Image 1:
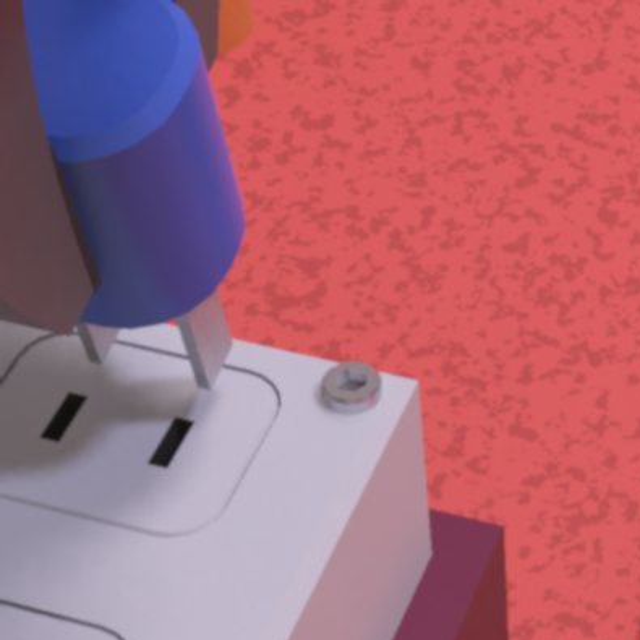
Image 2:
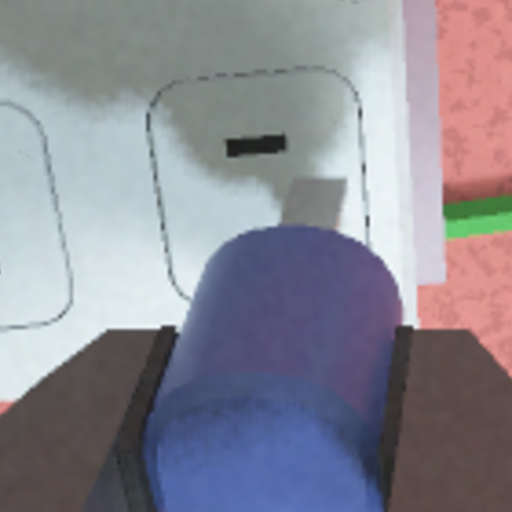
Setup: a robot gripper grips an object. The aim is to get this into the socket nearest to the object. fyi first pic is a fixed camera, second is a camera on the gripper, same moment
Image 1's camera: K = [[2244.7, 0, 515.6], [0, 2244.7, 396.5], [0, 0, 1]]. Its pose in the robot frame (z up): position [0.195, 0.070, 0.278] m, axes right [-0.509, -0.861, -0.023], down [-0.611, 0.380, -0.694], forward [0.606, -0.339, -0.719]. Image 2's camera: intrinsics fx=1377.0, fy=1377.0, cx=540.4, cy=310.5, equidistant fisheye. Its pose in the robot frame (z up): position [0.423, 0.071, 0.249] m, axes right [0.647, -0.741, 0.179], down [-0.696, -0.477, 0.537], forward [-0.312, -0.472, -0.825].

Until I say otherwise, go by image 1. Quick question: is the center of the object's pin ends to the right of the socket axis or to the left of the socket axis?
right
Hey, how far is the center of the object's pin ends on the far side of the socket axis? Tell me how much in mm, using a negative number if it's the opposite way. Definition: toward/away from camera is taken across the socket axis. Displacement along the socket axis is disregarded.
+4.6
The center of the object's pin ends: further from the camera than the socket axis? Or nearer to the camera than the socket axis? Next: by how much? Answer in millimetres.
further, 4.6 mm
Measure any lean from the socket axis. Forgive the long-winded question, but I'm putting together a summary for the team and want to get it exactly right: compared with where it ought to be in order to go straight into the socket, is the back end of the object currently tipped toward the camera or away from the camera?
Toward
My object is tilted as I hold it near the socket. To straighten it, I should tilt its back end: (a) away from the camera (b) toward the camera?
a
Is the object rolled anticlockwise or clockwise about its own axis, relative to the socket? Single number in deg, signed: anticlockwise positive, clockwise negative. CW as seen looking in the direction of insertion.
0
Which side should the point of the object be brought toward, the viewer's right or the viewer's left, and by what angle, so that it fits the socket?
The viewer's left, 5°
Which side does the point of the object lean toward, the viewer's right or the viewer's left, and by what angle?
The viewer's right, 5°
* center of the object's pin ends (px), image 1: (162, 354)
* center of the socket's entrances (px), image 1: (117, 429)
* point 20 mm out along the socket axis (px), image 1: (87, 294)
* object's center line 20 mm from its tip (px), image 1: (122, 239)
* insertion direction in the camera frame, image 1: [0.02, 0.69, 0.72]
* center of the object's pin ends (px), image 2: (325, 228)
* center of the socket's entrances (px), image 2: (261, 193)
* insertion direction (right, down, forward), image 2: [-0.18, -0.54, 0.82]
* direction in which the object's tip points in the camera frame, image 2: [-0.01, -0.55, 0.83]
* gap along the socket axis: 5.2 mm
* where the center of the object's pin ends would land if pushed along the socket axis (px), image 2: (323, 207)
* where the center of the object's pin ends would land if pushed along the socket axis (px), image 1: (168, 388)
